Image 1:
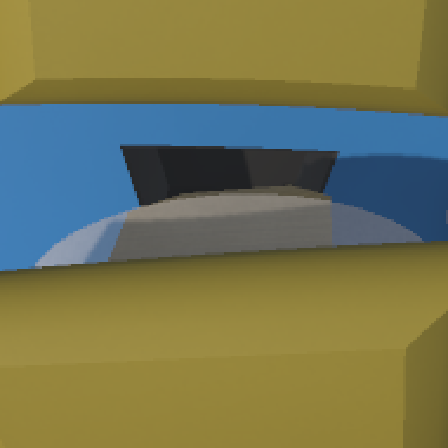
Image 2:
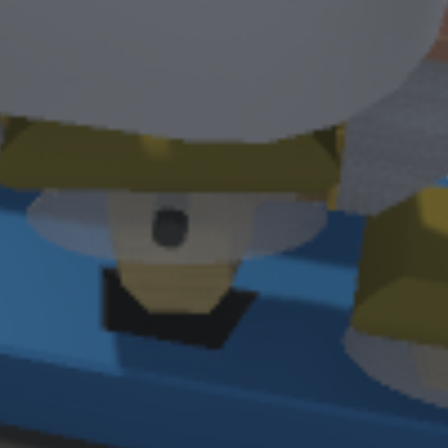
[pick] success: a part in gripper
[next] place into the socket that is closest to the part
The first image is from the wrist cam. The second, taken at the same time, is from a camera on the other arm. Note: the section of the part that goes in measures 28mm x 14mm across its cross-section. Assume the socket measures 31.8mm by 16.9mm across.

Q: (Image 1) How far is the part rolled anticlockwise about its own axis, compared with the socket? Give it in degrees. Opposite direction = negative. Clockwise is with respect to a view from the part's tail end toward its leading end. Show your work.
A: Across its leading end, its midline runs from [188, 217] to [292, 209]
Matched to the socket, that would run from [187, 210] to [292, 216]
So it's rolled about 9° anticlockwise
=> 9
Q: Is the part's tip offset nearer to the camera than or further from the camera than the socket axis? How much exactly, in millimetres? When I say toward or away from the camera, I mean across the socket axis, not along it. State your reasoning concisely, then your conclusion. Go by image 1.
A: Image 1: leading end at [240, 213], socket at [228, 199]
Image 2: leading end at [180, 297], socket at [170, 308]
Let g be the gap along the axis, d the offset away from image 1's camera, and s the offset to the right in image 1
s ≈ 2.0 mm
In image 1 it looks 1.9 mm out along the axis: 0.45 g + 0.89 d - 0.02 s = 1.9
In image 2 it looks 2.2 mm out along the axis: 0.71 g - 0.69 d - 0.15 s = 2.2
Solving: g = 3.8 mm, d = 0.3 mm
=> 0.3 mm further
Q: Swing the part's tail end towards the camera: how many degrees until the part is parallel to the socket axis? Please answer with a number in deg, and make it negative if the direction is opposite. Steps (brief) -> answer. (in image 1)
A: Leading end at [240, 213]
30 mm back along its center line: [220, 331]
If it were straight, that would be at [236, 330]
The difference has a component of 1.8 px further from the camera
At about 6.7 px/mm, that's 1.8 / 6.7 = 0.3 mm
Its tail end leans asin(0.3 / 30) = 1° that way, so its leading end points nearer to the camera
=> 1
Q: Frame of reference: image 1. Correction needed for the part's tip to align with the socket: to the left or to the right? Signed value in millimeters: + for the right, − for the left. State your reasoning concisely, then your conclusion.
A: Leading end at [240, 213], socket at [228, 199]
Gap along the axis ≈ 3.7 mm
Pushed straight in, it lands at [240, 201]
Its miss has a component of 12.5 px to the right
Scale that way ≈ 6.42 px/mm
Offset = 12.5 / 6.42 = 1.9 mm
=> -1.9
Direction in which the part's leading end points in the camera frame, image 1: [0.11, -0.62, 0.78]
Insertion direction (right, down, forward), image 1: [0.05, -0.62, 0.78]
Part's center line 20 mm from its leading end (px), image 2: [176, 219]
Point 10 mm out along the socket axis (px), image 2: [171, 271]
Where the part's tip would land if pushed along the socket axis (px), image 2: [179, 311]
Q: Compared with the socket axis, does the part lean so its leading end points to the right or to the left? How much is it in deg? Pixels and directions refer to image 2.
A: 4 deg right
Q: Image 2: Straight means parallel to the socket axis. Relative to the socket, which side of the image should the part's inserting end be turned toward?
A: Left
